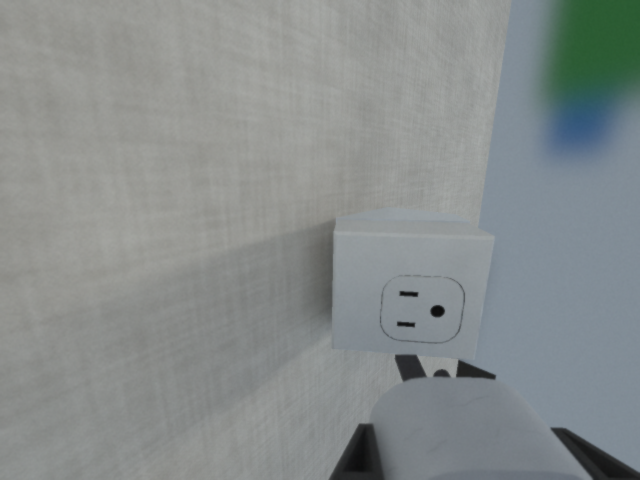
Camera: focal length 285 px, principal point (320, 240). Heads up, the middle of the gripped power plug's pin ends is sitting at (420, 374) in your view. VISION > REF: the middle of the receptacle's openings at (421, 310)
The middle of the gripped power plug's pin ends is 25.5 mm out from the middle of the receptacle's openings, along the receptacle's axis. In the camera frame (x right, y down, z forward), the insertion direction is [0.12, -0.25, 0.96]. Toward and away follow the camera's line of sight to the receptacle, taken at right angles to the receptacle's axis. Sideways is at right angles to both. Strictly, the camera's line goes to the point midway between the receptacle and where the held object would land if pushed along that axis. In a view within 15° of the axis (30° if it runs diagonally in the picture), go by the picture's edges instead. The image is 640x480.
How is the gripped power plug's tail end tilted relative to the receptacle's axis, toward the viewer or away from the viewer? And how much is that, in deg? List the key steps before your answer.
If it were straight, the gripped power plug would be seen about 40° from end-on
It's seen about 43° from end-on
Its tail end leans 43 - 40 = 3° away from the viewer, so its tip points toward the viewer
Answer: away, 3°

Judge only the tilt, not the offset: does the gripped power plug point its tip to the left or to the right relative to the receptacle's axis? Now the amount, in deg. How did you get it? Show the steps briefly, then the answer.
Tip at (420, 374)
20 mm back along its center line: (448, 435)
If it were straight, that would be at (439, 434)
The difference has a component of 7.8 px to the right
At about 4.41 px/mm, that's 7.8 / 4.41 = 1.8 mm
Its tail end leans asin(1.8 / 20) = 5° that way, so its tip points to the left
Answer: left, 5°

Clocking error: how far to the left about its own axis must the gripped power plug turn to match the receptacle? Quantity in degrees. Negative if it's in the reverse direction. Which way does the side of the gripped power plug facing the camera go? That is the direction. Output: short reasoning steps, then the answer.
Across its tip, its midline runs from (393, 373) to (448, 374)
Matched to the receptacle, that would run from (393, 373) to (448, 374)
So it's rolled about 0°
Answer: 0

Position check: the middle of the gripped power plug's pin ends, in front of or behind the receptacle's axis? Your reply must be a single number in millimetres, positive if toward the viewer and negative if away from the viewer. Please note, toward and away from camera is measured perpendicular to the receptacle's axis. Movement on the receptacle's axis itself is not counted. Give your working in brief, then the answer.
Tip at (420, 374), receptacle at (421, 310)
Gap along the axis ≈ 25.5 mm
Pushed straight in, it lands at (406, 328)
Its miss has a component of 12.7 px away from the viewer
Scale that way ≈ 2.39 px/mm
Offset = 12.7 / 2.39 = 5.3 mm
Answer: -5.3
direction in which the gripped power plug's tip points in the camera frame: [0.02, -0.26, 0.97]
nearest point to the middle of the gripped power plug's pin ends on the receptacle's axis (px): (440, 352)
